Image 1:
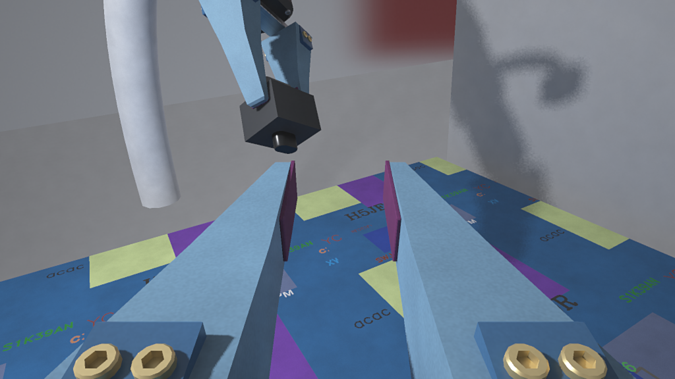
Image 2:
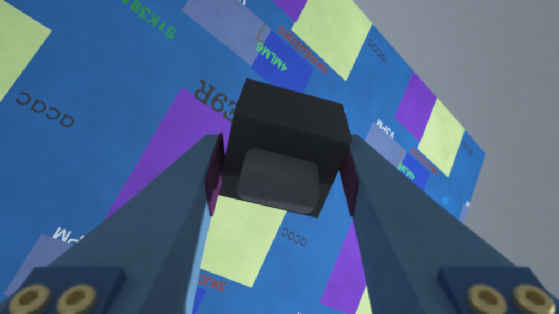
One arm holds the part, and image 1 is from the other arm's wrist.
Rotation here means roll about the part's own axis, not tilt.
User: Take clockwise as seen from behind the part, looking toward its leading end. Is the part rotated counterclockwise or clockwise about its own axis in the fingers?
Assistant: clockwise
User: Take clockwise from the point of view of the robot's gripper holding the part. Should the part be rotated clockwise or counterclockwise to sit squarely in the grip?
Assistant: counterclockwise
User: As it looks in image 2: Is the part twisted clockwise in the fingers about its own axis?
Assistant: yes
